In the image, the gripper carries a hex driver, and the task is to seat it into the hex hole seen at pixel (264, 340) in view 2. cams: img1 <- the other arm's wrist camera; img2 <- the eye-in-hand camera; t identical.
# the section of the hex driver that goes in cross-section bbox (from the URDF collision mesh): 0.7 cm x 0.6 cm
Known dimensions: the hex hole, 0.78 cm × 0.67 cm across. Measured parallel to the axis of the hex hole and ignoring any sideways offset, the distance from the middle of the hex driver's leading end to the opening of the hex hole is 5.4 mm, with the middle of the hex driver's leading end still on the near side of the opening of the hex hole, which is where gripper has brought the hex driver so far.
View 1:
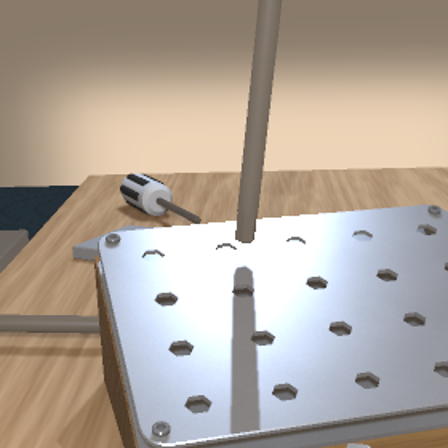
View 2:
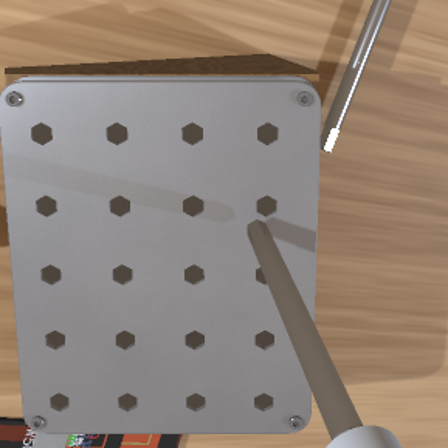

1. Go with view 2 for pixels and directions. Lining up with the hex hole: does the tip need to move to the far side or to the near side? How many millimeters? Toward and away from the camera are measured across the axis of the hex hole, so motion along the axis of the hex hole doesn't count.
far side, 44.3 mm
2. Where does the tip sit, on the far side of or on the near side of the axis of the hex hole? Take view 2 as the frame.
near side
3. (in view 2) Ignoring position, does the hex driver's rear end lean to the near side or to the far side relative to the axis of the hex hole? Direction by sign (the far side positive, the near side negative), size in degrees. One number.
6.7
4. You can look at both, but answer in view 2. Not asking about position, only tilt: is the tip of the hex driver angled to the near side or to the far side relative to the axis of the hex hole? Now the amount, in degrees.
near side, 6.7°
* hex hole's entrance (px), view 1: [362, 235]
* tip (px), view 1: [244, 240]
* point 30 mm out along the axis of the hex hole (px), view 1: [374, 160]
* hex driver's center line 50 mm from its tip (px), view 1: [260, 91]
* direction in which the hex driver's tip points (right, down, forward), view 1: [-0.12, 0.90, 0.41]
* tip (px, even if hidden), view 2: [256, 228]
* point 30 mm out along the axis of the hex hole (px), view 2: [270, 400]
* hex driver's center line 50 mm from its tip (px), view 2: [301, 330]
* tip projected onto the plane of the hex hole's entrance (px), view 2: [255, 221]
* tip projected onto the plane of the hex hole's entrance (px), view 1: [243, 253]
